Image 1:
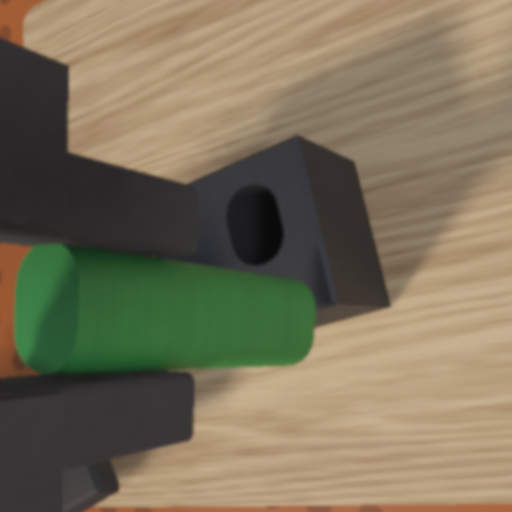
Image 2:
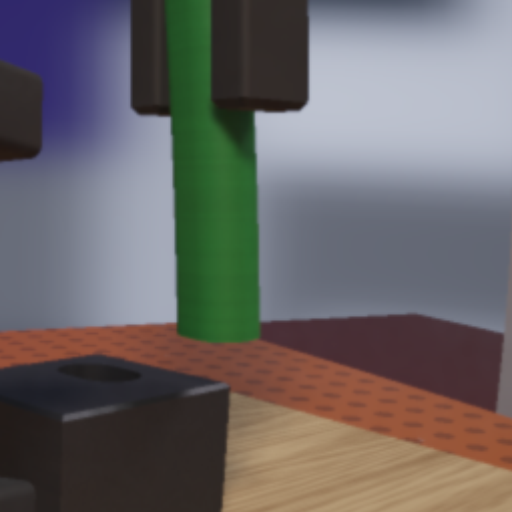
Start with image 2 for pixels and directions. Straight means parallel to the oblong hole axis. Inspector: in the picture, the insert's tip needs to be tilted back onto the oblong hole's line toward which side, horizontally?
Left

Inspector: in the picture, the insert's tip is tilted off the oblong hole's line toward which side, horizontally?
Right

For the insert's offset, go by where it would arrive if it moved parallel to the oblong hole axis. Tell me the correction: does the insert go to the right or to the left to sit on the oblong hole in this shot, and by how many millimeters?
To the left, 27.3 millimeters

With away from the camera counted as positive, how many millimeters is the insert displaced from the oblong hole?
-13.8 mm

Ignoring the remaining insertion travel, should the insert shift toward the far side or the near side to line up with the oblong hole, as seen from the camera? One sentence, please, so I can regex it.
It should shift toward the far side.

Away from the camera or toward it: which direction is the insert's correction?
Away from the camera.
